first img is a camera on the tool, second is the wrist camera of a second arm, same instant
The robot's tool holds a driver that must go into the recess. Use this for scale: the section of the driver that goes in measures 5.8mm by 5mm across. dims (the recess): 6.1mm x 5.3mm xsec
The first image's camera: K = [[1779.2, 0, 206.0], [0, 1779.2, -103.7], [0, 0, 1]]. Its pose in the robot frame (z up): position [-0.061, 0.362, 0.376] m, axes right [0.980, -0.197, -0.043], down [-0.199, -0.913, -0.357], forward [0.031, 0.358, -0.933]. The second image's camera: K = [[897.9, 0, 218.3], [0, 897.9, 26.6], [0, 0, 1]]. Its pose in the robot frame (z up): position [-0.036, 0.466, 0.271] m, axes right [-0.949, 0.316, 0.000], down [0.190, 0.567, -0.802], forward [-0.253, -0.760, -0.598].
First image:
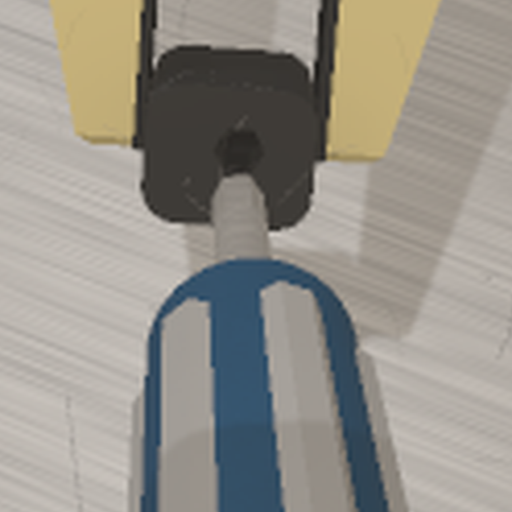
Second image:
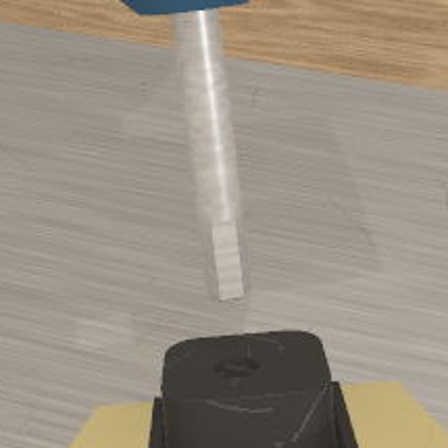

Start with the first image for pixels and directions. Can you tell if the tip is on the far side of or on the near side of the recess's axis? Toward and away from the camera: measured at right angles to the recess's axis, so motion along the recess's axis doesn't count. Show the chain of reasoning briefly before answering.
The first image: tip at (237, 196), recess at (239, 151)
The second image: tip at (229, 294), recess at (235, 367)
Let g be the gap along the axis, d the offset away from the first image's camera, and s the offset to the right in the first image
s ≈ -0.1 mm
In the first image it looks 5.0 mm out along the axis: 0.34 g + 0.94 d = 5.0
In the second image it looks 8.4 mm out along the axis: 0.9 g + 0.42 d - 0.03 s = 8.4
Solving: g = 8.2 mm, d = 2.3 mm
=> Far side
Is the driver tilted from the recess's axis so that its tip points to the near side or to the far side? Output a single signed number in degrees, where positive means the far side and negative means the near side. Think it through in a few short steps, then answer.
Tip at (237, 196)
50 mm back along its center line: (258, 420)
If it were straight, that would be at (236, 414)
The difference has a component of 6.4 px to the far side
At about 10.92 px/mm, that's 6.4 / 10.92 = 0.6 mm
Its tail end leans asin(0.6 / 50) = 1° that way, so its tip points to the near side
=> -1
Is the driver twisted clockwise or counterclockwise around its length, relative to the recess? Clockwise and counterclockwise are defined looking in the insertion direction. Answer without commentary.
Counterclockwise
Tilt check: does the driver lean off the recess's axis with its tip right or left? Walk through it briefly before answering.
Tip at (237, 196)
50 mm back along its center line: (258, 420)
If it were straight, that would be at (236, 414)
The difference has a component of 21.3 px right
At about 11.87 px/mm, that's 21.3 / 11.87 = 1.8 mm
Its tail end leans asin(1.8 / 50) = 2° that way, so its tip points left
=> Left
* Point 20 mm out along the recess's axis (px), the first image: (238, 216)
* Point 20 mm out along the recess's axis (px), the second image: (221, 205)
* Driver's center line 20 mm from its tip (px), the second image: (209, 134)
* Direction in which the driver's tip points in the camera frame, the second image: [0.12, 0.99, 0.07]
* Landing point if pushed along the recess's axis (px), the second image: (235, 358)
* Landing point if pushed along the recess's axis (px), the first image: (237, 170)
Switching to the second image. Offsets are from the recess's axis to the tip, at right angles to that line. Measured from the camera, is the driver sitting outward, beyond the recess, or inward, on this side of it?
Outward
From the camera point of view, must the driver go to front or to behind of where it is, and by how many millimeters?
To front, 2.3 mm
